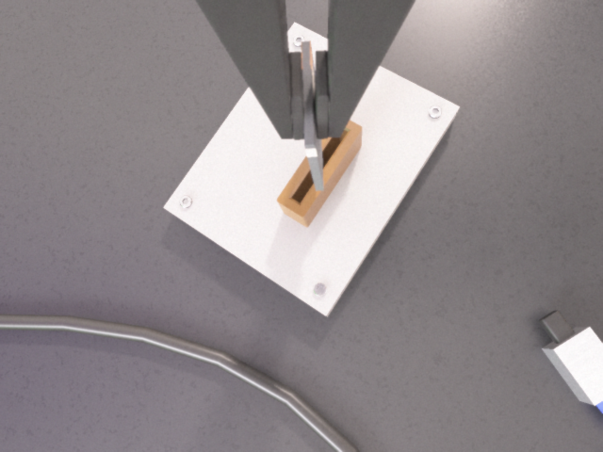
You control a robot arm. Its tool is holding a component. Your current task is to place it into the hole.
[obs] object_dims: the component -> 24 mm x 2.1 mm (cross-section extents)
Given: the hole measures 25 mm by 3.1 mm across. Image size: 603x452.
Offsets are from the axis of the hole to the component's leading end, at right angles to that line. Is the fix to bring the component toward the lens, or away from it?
Toward the lens, 2 mm.

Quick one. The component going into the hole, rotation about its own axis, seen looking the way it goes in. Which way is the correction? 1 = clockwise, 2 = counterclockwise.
1

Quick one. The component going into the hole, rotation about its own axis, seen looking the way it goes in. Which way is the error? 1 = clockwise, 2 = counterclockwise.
2
